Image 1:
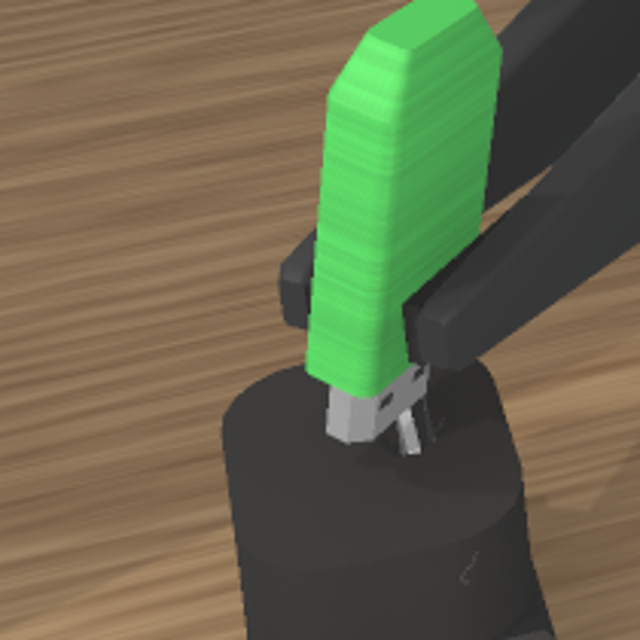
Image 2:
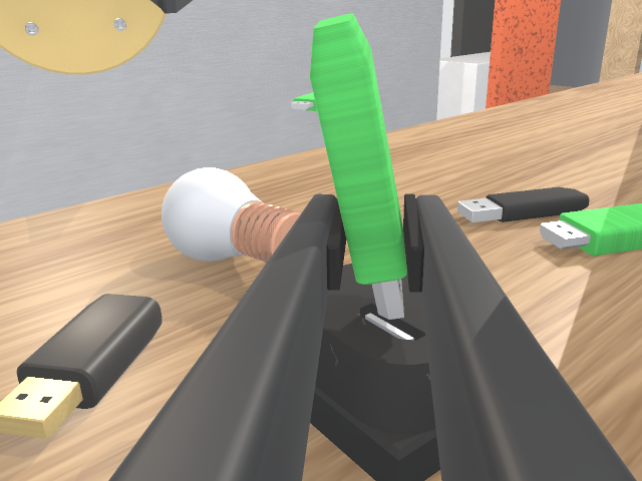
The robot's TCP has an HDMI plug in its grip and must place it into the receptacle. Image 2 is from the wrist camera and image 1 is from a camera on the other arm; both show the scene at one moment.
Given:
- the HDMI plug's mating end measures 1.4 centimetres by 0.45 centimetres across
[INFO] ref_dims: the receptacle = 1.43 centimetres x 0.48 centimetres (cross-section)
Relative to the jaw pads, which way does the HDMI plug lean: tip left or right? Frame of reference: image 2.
Right
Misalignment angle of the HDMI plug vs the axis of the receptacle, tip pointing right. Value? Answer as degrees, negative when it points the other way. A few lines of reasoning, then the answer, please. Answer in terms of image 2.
Tip at x=390, y=298
30 mm back along its center line: x=358, y=141
If it were straight, that would be at x=395, y=136
The difference has a component of 35.9 px left
At about 6.21 px/mm, that's 35.9 / 6.21 = 5.8 mm
Its top leans asin(5.8 / 30) = 11° that way, so its tip points right
Final answer: 11
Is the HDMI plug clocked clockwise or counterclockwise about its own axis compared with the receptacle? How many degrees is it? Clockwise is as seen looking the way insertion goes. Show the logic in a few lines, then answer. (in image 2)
Across its tip, its midline runs from x=378, y=300 to x=402, y=297
Matched to the receptacle, that would run from x=381, y=304 to x=399, y=293
So it's rolled about 43° clockwise
Final answer: 43 deg clockwise
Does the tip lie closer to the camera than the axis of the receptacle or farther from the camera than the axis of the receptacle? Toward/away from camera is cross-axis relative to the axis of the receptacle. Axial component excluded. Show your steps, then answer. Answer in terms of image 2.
Image 2: tip at x=390, y=298, receptacle at x=388, y=322
Image 1: tip at x=382, y=409, receptacle at x=405, y=414
Let g be the gap along the axis, d the offset away from image 2's camera, and s the offset to the right in image 2
s ≈ 0.2 mm
In image 2 it looks 4.3 mm out along the axis: 0.86 g + 0.51 d = 4.3
In image 1 it looks 0.9 mm out along the axis: 0.82 g - 0.44 d + 0.38 s = 0.9
Solving: g = 2.9 mm, d = 3.5 mm
Final answer: Farther
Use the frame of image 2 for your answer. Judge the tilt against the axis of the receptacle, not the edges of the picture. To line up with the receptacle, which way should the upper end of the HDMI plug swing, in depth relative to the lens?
Away from the lens
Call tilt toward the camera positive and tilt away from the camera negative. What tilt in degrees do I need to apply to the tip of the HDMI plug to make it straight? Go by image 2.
+3°
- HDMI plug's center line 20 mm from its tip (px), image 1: x=398, y=258
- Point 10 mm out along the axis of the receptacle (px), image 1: x=396, y=338
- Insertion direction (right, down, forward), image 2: [0.02, 0.92, 0.39]
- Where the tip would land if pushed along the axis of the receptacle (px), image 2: x=390, y=312
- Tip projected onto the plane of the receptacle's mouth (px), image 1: x=385, y=431
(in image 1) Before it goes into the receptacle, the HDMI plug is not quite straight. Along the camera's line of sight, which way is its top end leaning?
Toward the camera
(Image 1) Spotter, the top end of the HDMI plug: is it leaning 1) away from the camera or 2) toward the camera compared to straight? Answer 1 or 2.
2
